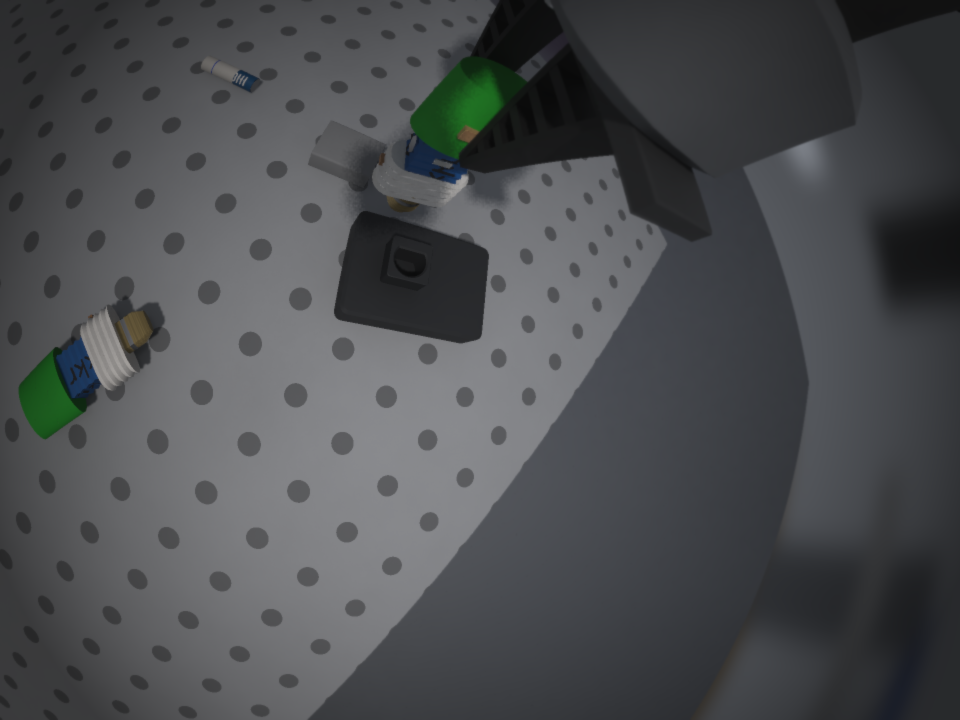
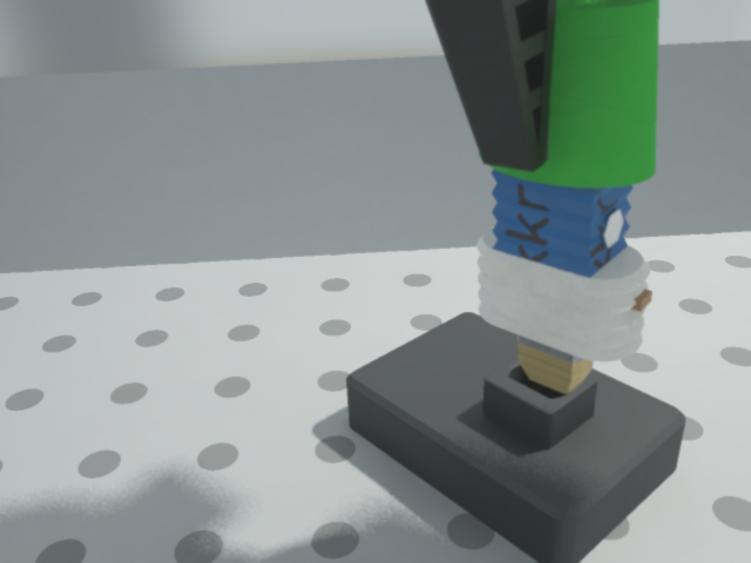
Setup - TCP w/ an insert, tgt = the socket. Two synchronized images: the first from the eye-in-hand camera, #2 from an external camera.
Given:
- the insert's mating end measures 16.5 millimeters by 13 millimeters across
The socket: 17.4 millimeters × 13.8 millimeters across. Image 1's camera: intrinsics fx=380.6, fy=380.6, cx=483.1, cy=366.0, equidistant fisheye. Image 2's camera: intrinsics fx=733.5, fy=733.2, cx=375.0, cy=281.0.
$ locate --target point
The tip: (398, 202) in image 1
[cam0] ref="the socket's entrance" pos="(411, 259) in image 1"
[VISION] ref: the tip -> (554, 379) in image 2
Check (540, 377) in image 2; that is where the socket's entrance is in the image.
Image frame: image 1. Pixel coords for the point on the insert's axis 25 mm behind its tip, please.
(421, 173)
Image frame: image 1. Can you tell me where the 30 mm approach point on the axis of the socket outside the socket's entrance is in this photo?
(437, 239)
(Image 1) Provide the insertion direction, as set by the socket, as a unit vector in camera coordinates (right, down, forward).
[-0.54, 0.06, 0.84]
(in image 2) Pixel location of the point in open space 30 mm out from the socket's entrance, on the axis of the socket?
(548, 279)
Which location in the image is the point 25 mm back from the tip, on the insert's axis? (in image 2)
(557, 285)
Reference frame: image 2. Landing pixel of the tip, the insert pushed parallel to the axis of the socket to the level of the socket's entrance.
(549, 440)
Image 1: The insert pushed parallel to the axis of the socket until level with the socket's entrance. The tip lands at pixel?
(386, 217)
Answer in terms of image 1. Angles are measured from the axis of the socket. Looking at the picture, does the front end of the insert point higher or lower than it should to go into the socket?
lower
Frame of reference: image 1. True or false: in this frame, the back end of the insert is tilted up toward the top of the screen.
True
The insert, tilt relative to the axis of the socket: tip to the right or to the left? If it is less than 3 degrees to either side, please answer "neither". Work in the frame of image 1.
neither
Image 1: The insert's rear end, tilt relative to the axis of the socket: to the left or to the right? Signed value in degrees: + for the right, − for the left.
1
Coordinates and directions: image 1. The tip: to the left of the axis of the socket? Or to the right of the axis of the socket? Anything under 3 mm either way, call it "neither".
Left
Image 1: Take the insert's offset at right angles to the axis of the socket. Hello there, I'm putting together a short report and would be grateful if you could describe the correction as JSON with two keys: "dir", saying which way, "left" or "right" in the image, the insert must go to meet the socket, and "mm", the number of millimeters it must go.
{"dir": "right", "mm": 15}
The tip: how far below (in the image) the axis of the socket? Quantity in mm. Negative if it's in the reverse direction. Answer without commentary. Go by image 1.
-21
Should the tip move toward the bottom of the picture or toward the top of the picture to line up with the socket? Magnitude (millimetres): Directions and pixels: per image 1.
21 mm down
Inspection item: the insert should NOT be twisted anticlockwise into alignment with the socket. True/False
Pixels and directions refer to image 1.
True
